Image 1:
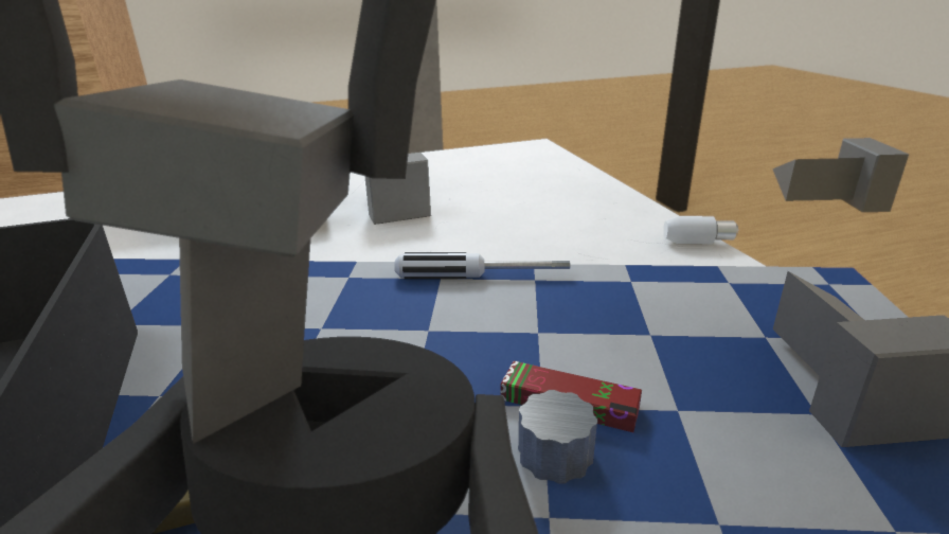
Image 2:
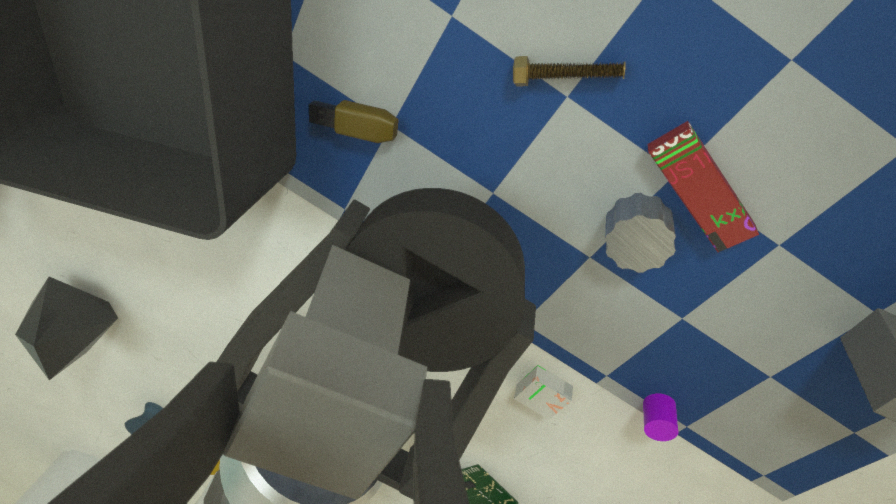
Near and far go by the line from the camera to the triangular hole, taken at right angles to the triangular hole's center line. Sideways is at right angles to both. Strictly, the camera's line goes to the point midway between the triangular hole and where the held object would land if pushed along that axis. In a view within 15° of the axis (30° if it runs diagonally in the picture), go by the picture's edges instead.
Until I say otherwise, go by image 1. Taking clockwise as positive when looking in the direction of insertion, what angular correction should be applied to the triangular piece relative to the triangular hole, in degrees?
1.5°
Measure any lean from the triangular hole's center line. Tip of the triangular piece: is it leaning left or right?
Left.
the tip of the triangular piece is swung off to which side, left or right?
left
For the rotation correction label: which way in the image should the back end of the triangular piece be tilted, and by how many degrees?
Left, 5.3°
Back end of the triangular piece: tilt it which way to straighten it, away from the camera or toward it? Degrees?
Away from the camera, 6.6°
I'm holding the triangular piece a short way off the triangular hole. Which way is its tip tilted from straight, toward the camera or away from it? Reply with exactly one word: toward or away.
away
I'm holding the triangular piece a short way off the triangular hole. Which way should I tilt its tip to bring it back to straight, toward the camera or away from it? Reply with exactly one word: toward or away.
toward
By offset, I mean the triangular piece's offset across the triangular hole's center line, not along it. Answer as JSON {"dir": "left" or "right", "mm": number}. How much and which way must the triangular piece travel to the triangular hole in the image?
{"dir": "right", "mm": 25}
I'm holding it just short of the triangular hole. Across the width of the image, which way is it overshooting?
To the left.
